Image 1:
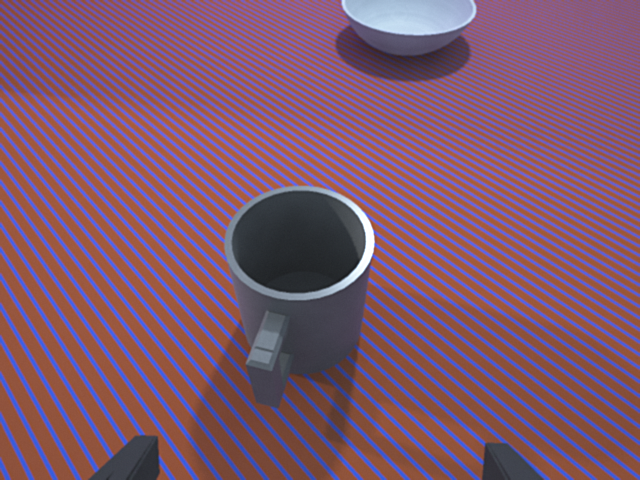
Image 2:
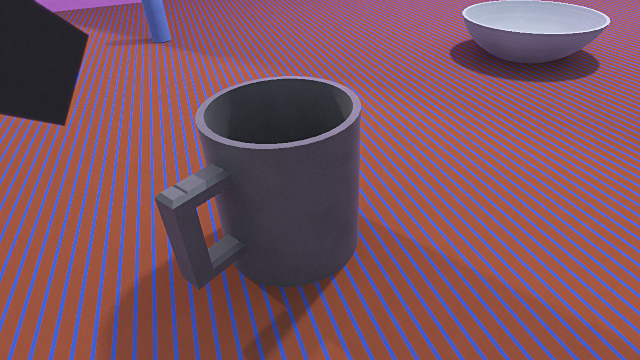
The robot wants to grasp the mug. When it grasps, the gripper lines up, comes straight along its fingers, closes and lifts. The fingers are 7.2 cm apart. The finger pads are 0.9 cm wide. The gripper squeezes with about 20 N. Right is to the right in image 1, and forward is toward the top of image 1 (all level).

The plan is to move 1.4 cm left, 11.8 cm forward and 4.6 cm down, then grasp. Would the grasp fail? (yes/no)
yes

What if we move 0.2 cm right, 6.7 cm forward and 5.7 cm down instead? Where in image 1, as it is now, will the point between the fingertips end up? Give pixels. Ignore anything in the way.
(325, 322)

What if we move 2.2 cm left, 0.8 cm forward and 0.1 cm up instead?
(223, 420)
